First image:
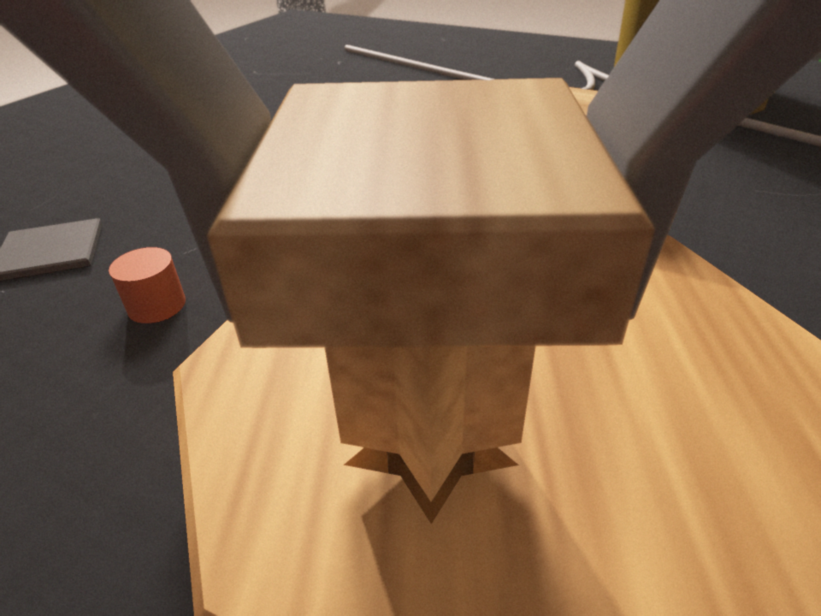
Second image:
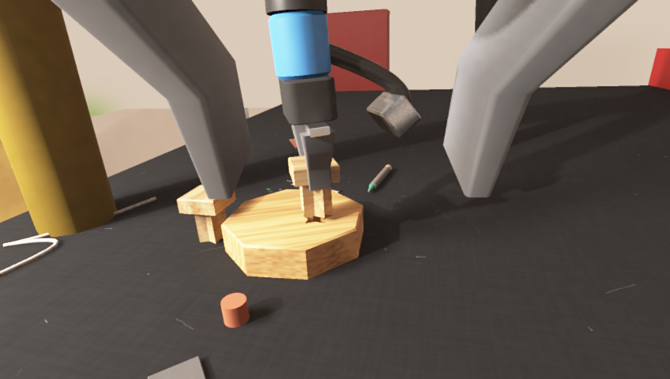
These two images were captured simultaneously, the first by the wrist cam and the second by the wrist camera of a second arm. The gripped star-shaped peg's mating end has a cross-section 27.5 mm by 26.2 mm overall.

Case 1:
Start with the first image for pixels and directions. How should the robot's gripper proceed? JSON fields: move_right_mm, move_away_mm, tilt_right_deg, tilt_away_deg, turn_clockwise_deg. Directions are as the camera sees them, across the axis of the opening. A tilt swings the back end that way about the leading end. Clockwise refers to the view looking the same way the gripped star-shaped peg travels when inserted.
{"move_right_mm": 0.0, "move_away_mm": 0.0, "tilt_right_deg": 0, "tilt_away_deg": 0, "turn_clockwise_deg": 0}
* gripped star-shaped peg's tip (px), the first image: (430, 420)
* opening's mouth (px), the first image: (430, 441)
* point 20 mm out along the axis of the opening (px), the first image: (429, 353)
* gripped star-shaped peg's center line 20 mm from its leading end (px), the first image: (429, 324)
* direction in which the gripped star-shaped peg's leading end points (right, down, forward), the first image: [0.03, 0.78, 0.63]
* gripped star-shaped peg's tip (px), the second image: (316, 211)
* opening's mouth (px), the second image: (316, 217)
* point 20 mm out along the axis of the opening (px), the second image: (315, 196)
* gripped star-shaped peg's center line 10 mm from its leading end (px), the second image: (315, 201)
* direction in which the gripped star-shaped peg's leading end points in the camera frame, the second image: [0.05, 0.93, 0.37]
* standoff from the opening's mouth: 5 mm
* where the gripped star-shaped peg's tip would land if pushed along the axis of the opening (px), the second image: (316, 217)
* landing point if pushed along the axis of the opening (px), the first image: (430, 441)
